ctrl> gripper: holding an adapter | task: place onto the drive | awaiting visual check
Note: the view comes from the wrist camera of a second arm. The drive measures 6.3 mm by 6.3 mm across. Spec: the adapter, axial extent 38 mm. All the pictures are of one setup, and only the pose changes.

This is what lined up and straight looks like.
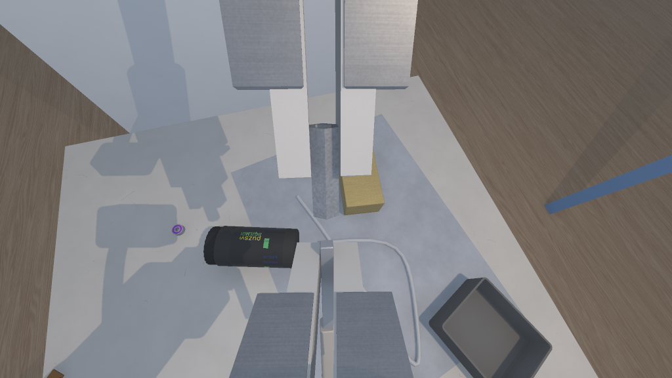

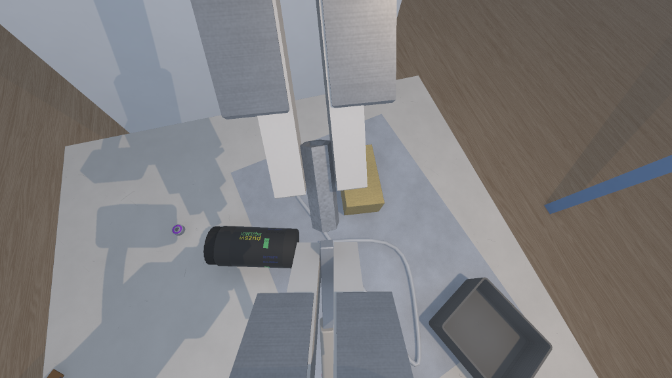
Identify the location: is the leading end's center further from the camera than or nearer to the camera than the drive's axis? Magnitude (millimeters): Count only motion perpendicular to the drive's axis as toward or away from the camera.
0.1 mm further

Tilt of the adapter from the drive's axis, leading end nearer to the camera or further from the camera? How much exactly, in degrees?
0 degrees

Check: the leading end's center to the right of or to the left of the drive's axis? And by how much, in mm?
0.0 mm

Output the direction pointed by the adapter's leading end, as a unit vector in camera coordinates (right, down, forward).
[0.08, 0.91, 0.40]

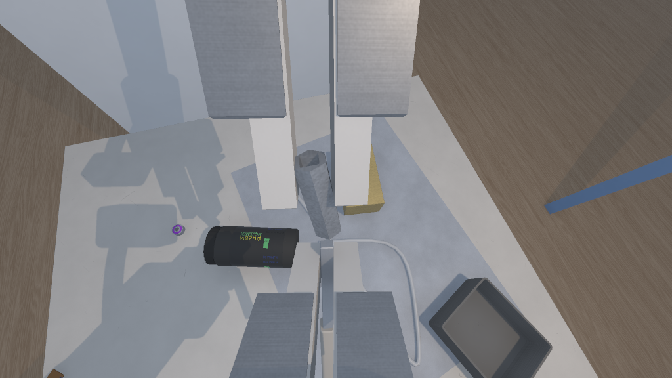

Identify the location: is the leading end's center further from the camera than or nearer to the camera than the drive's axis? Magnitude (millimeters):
3.0 mm nearer

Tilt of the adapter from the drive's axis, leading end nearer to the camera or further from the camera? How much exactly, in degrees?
19 degrees further

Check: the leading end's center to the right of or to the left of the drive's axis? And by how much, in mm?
1.0 mm right

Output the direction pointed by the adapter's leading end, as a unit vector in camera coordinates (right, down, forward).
[0.14, 0.72, 0.68]

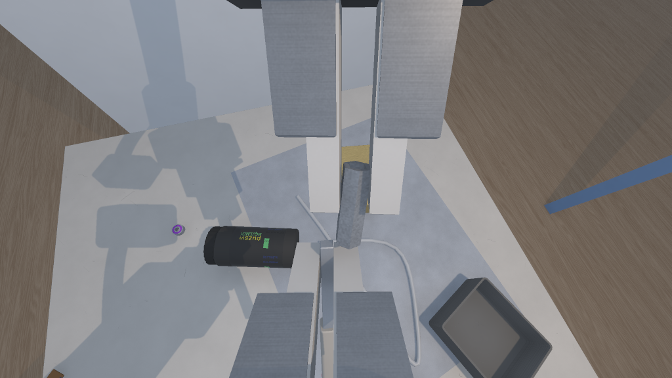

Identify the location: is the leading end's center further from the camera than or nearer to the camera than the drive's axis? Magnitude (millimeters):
0.8 mm further

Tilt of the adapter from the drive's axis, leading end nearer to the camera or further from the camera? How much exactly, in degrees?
1 degree further

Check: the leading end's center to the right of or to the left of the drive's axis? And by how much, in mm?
10.0 mm right

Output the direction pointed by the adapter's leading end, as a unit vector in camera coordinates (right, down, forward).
[-0.09, 0.91, 0.41]

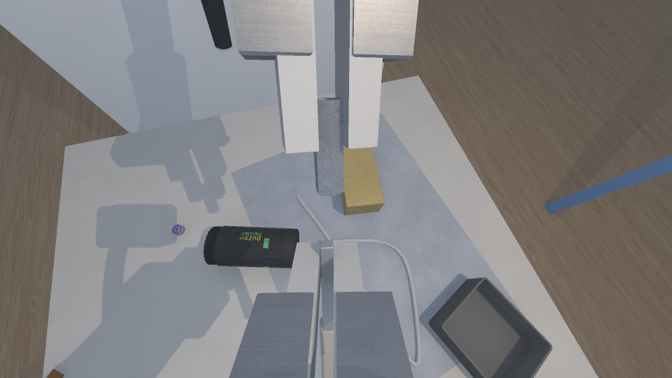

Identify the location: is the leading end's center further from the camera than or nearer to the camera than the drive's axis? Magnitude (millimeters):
2.1 mm further

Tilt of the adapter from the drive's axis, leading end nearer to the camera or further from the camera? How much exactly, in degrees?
0 degrees

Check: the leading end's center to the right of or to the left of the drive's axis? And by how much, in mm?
2.0 mm right

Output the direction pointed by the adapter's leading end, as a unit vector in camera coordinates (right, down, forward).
[0.01, 0.92, 0.40]

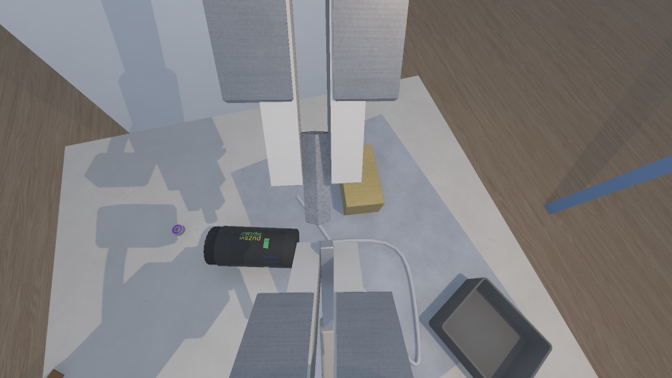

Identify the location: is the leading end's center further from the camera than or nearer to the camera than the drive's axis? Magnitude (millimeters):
0.0 mm

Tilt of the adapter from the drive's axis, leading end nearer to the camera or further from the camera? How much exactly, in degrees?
5 degrees nearer

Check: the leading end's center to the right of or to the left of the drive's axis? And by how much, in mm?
3.6 mm left

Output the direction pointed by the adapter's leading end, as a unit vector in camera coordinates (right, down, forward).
[0.00, 0.95, 0.32]

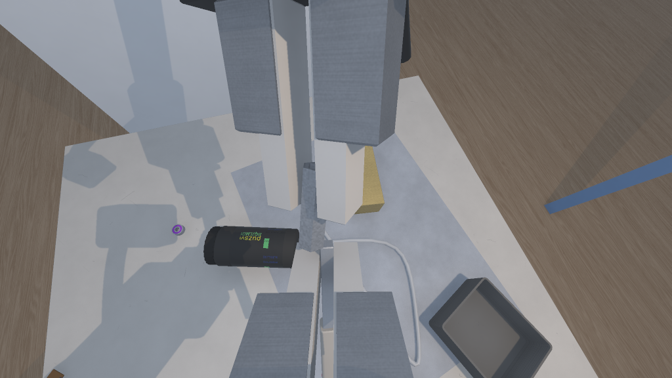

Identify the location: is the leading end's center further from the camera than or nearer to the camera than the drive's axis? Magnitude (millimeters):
1.0 mm nearer

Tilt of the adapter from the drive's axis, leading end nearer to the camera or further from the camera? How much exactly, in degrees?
1 degree nearer

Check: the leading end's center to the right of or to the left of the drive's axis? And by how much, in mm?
7.2 mm left

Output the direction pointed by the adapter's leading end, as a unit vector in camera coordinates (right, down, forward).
[-0.11, 0.92, 0.38]

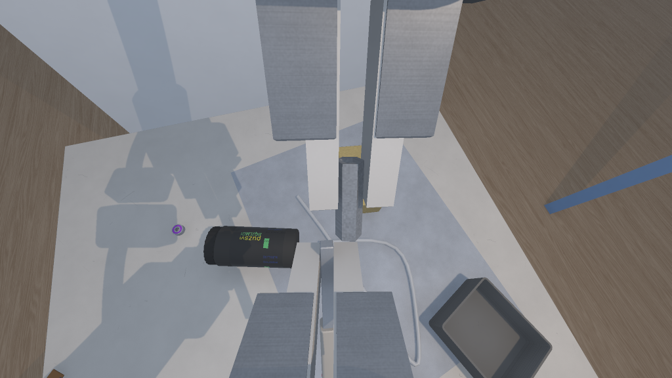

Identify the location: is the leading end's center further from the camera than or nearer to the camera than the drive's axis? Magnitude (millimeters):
5.1 mm further

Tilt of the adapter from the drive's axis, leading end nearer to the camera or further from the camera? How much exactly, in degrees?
1 degree nearer

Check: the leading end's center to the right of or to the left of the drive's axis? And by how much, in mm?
10.5 mm right

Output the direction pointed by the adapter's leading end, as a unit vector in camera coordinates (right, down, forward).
[0.00, 0.92, 0.39]
